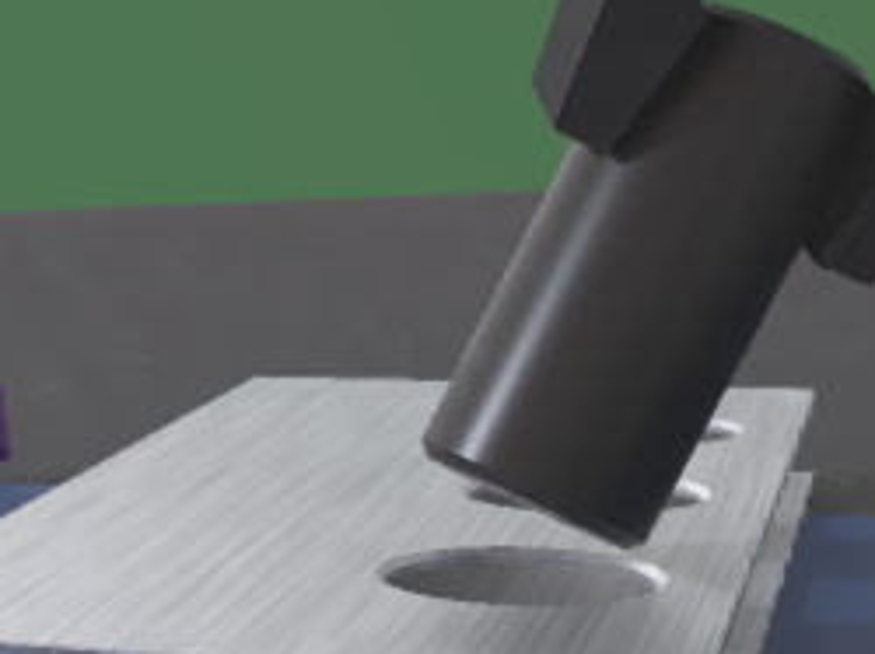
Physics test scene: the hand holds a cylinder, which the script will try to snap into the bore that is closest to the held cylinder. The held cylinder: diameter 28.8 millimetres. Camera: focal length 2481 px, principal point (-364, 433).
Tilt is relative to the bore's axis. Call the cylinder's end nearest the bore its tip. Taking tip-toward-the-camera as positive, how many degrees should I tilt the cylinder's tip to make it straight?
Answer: -13 degrees

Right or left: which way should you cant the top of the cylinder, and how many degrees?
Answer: Left, 25 degrees

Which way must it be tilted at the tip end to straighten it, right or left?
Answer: right

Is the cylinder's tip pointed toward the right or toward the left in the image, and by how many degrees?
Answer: Toward the left, 25°
